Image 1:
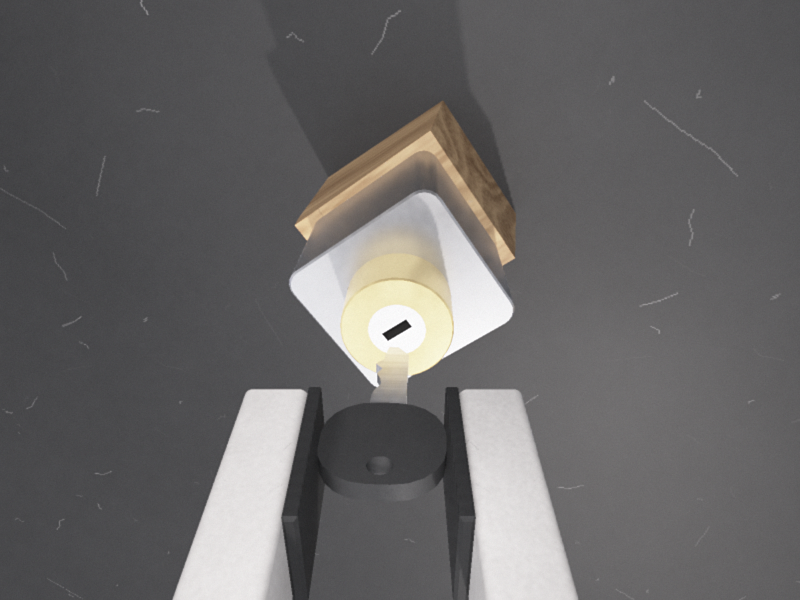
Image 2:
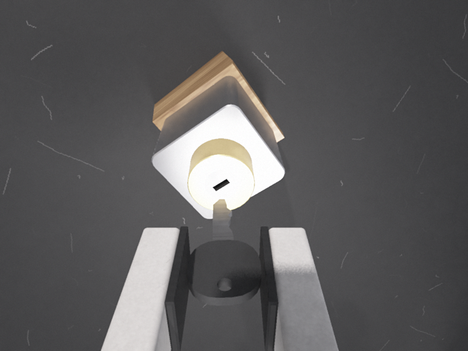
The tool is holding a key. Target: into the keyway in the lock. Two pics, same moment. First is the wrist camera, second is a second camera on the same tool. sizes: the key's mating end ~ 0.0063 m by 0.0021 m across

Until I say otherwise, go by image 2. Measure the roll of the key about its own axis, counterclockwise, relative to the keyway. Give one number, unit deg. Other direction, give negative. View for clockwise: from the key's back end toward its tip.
-35
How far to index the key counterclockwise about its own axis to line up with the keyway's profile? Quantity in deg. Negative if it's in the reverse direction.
35
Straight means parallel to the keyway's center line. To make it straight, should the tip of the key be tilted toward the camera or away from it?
The tip should be tilted 2° away from the camera.
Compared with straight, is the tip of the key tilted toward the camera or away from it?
The tip is tilted 2° toward the camera.
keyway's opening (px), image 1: [396, 330]
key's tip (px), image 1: [394, 351]
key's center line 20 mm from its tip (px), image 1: [387, 410]
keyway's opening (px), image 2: [221, 184]
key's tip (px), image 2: [222, 201]
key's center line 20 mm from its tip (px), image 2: [223, 243]
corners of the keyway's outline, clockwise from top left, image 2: [212, 187], [226, 178], [230, 182], [216, 191]
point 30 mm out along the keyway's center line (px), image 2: [221, 242]
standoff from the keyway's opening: 9 mm
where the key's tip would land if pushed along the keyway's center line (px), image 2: [222, 186]
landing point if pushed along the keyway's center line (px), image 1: [395, 328]
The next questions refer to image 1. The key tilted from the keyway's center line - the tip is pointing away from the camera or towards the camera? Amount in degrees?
2° away
